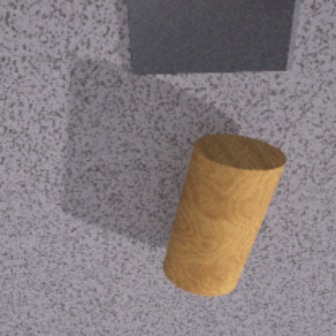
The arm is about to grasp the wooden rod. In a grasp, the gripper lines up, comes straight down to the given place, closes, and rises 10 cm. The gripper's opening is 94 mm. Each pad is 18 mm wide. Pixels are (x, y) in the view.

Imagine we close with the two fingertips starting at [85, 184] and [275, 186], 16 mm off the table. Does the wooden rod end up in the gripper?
Yes
